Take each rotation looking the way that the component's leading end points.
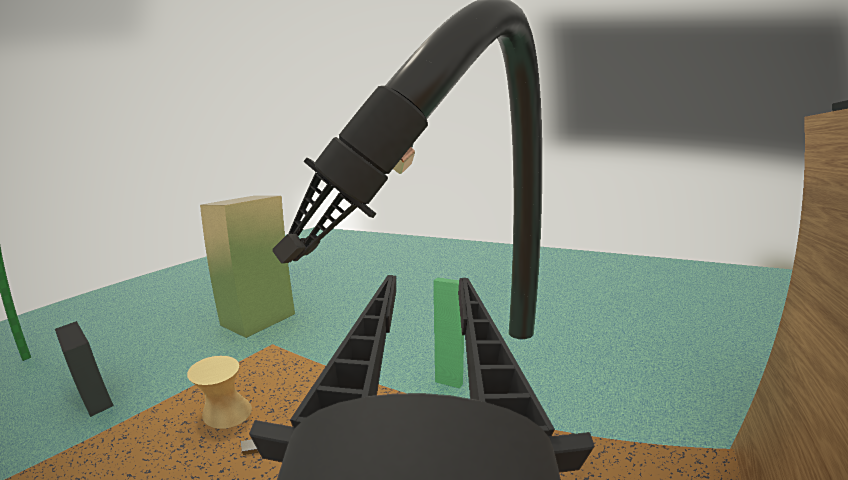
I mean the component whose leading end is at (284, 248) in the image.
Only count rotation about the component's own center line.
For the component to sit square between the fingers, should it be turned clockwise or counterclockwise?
Clockwise

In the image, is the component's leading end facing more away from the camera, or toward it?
Toward
